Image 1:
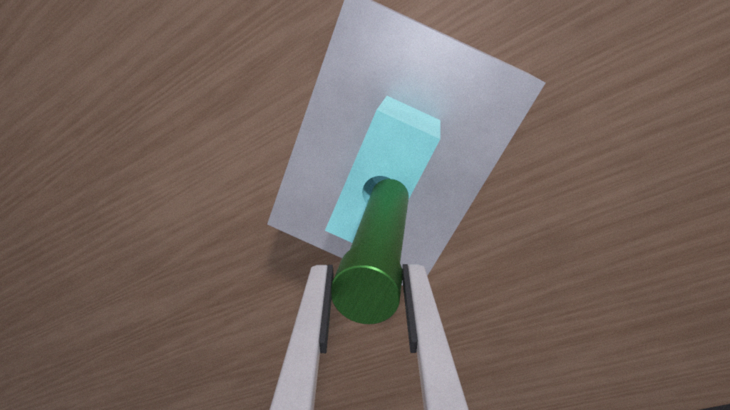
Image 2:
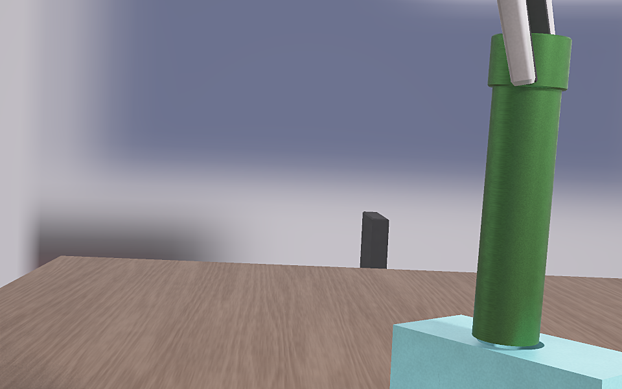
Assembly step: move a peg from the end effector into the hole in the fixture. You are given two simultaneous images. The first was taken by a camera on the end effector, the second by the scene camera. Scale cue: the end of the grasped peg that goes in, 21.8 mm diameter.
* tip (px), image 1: [390, 196]
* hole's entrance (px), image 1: [380, 193]
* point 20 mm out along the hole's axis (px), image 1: [375, 207]
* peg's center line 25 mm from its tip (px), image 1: [385, 213]
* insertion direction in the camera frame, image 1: [0.17, -0.41, 0.90]
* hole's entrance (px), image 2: [510, 341]
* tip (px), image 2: [505, 337]
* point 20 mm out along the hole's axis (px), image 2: [514, 282]
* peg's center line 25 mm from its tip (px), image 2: [511, 262]
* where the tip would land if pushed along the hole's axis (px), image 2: [504, 344]
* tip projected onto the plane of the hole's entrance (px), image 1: [390, 194]
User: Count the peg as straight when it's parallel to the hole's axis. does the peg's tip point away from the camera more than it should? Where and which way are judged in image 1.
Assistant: yes
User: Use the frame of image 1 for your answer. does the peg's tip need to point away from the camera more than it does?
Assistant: no
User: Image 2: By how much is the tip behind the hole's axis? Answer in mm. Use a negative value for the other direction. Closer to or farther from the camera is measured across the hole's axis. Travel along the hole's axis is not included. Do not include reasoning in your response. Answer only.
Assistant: -5.4
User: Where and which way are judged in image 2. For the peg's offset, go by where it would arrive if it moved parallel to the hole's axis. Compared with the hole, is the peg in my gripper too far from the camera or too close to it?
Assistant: It's too close to the camera.
